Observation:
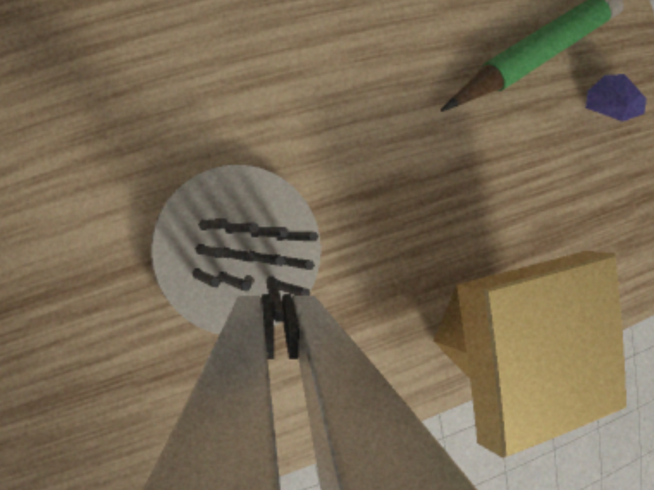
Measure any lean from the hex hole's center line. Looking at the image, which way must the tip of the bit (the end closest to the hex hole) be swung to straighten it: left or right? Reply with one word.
left
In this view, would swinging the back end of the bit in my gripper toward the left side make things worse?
Yes
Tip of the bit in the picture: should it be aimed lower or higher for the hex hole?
lower
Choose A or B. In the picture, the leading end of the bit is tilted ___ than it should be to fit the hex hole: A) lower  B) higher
B
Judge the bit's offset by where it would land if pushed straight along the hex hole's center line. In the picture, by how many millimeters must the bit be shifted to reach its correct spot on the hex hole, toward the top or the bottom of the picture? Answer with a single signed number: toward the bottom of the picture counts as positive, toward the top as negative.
+2 mm
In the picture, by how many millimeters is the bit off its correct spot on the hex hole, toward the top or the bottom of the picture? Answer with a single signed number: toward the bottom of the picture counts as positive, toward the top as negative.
-2 mm
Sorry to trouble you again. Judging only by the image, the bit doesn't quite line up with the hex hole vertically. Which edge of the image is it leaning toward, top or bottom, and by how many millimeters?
Top, 2 mm
